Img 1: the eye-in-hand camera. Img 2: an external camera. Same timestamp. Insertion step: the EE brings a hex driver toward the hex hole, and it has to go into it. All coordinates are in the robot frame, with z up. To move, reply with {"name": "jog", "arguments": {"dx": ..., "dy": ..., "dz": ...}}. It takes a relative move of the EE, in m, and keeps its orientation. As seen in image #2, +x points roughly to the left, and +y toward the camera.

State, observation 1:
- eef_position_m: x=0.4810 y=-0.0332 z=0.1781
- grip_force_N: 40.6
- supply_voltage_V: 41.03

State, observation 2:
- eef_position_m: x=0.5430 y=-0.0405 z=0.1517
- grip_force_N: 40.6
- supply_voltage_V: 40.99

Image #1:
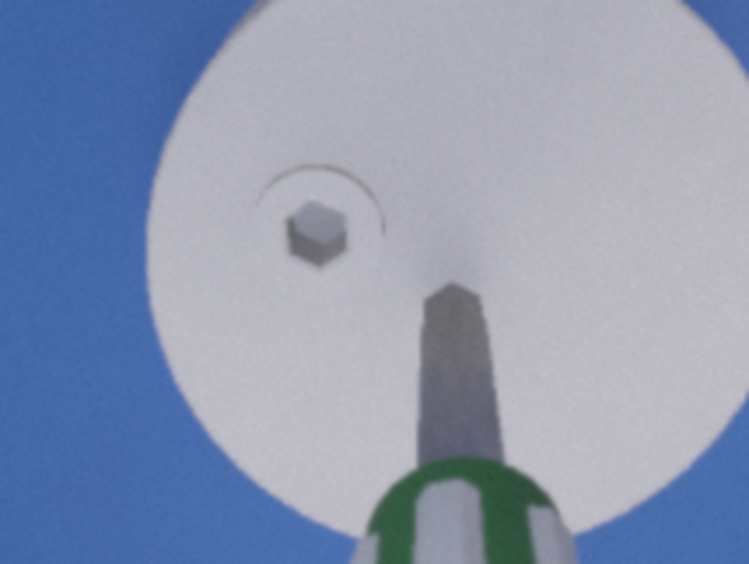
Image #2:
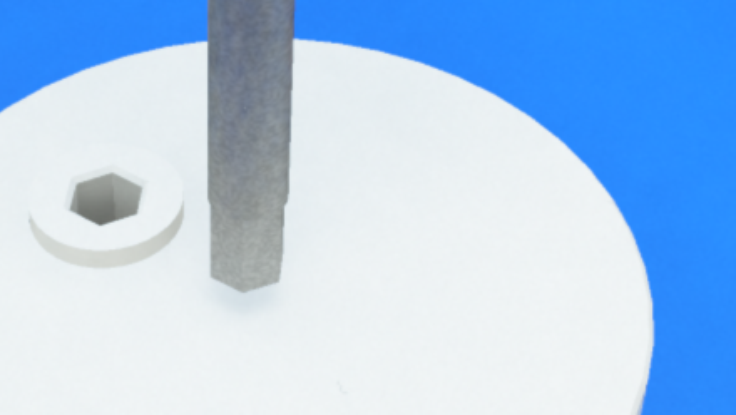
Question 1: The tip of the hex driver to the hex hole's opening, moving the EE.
{"name": "jog", "arguments": {"dx": 0.0167, "dy": -0.0112, "dz": -0.0010}}
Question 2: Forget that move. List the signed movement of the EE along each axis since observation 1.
x=0.0620 y=-0.0073 z=-0.0264
